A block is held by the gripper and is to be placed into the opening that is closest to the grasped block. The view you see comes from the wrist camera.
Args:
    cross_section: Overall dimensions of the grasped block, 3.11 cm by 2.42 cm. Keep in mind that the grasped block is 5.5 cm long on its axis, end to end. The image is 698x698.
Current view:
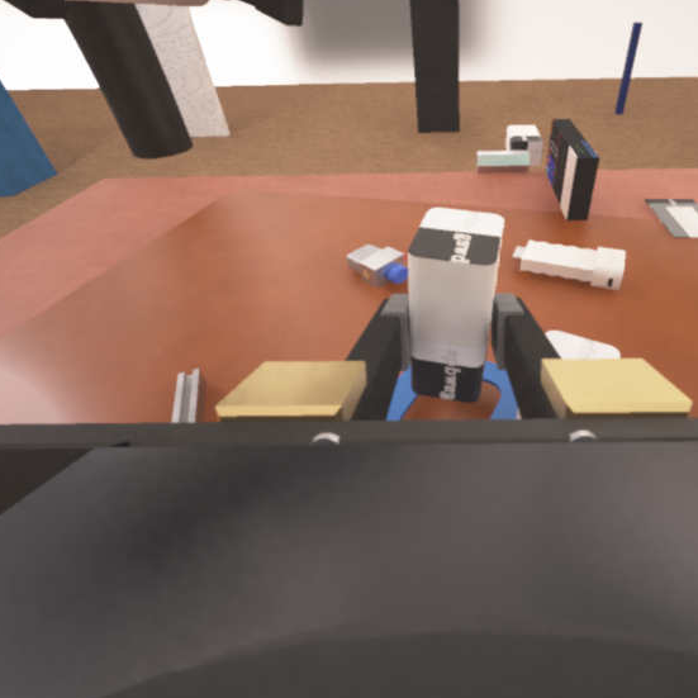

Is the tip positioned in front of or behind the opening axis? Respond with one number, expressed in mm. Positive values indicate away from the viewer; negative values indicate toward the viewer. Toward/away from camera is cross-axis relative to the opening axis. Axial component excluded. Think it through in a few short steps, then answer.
Tip at [451, 367], opening at [451, 406]
Gap along the axis ≈ 20.2 mm
Pushed straight in, it lands at [452, 402]
Its miss has a component of 3.7 px away from the viewer
Scale that way ≈ 1.99 px/mm
Offset = 3.7 / 1.99 = 1.9 mm
=> 1.9
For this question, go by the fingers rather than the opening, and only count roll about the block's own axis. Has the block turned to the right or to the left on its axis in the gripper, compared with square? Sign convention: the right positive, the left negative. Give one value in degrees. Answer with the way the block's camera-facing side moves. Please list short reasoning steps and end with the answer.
Across its tip, its midline runs from [419, 362] to [483, 372]
Square in the fingers, that would run from [418, 366] to [483, 368]
So it's rolled about 10° to the left
=> -10
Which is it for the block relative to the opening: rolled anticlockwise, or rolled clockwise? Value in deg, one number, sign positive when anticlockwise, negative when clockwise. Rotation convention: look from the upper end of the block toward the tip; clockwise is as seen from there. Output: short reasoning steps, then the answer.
Across its tip, its midline runs from [419, 362] to [483, 372]
Matched to the opening, that would run from [422, 356] to [481, 379]
So it's rolled about 16° anticlockwise
=> 16
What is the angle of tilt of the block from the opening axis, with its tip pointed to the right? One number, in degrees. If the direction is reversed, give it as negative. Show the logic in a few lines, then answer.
Tip at [451, 367]
50 mm back along its center line: [458, 248]
If it were straight, that would be at [448, 248]
The difference has a component of 10.1 px to the right
At about 3.38 px/mm, that's 10.1 / 3.38 = 3.0 mm
Its upper end leans asin(3.0 / 50) = 3° that way, so its tip points to the left
=> -3
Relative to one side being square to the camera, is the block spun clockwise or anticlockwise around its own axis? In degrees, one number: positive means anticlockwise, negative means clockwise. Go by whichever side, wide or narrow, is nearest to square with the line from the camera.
-8
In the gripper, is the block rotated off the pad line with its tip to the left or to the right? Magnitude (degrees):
3° left
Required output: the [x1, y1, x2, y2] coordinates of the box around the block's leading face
[408, 335, 488, 405]
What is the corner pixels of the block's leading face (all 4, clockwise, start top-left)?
[428, 335], [488, 344], [478, 405], [408, 393]
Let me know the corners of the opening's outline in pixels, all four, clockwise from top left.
[439, 363], [506, 386], [467, 461], [391, 428]
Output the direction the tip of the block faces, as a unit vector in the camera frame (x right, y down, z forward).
[-0.04, 0.78, 0.62]
